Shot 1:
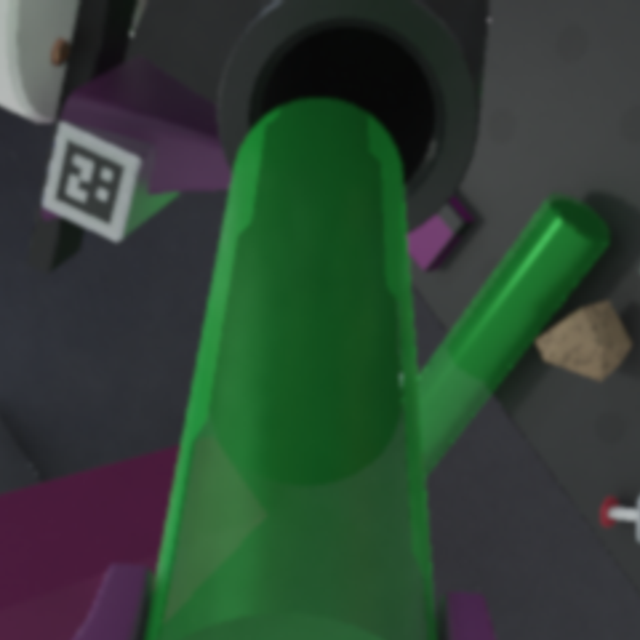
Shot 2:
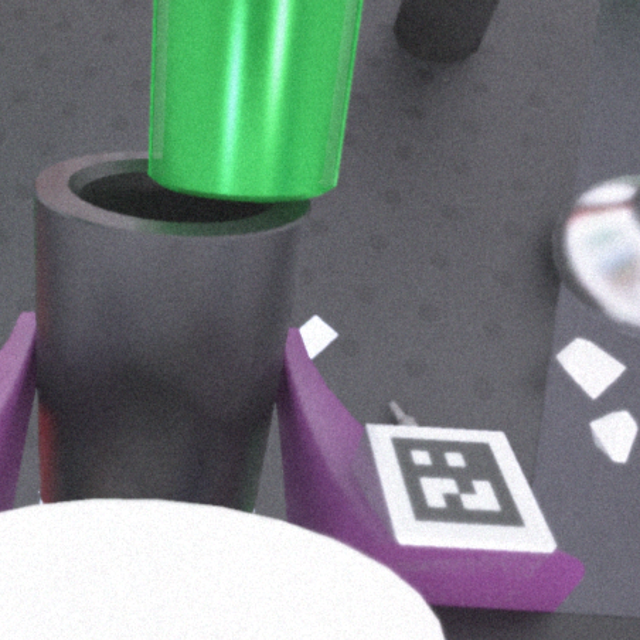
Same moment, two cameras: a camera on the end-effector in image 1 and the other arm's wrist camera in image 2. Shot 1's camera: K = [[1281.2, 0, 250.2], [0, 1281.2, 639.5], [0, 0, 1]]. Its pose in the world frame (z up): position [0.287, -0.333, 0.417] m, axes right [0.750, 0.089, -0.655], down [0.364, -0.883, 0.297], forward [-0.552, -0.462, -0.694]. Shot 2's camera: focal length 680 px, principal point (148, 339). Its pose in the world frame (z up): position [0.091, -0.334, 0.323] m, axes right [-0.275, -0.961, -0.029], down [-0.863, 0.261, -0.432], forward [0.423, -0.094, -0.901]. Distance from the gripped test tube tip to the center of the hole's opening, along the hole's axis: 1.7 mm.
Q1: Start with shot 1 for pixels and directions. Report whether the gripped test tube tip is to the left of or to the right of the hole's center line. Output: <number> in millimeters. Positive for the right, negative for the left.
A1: -1.4

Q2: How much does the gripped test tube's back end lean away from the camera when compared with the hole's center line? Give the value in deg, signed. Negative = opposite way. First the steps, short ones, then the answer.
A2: Tip at (317, 183)
50 mm back along its center line: (309, 324)
If it were straight, that would be at (271, 323)
The difference has a component of 10.2 px nearer to the camera
At about 6.67 px/mm, that's 10.2 / 6.67 = 1.5 mm
Its back end leans asin(1.5 / 50) = 2° that way, so its tip points further from the camera
So: -2

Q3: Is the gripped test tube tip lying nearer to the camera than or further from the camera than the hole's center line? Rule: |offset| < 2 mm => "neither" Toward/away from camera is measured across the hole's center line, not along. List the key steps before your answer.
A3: Shot 1: tip at (317, 183), hole at (346, 123)
Shot 2: tip at (240, 183), hole at (172, 186)
Let g be the gap along the axis, d the offset away from shot 1's camera, and s the offset to the right in shot 1
s ≈ -1.4 mm
In shot 1 it looks 10.1 mm out along the axis: 0.34 g + 0.94 d + 0.01 s = 10.1
In shot 2 it looks 1.3 mm out along the axis: 0.96 g + 0.01 d + 0.29 s = 1.3
Solving: g = 1.7 mm, d = 10.2 mm
So: Further
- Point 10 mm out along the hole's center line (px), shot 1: (339, 146)
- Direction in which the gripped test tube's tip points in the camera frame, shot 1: [0.06, -0.65, 0.76]
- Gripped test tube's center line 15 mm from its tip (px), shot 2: (249, 76)
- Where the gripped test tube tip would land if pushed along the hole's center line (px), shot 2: (239, 193)
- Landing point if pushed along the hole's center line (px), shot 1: (318, 179)

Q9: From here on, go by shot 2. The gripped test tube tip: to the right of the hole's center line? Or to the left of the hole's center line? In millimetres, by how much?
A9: Right, 10.2 mm
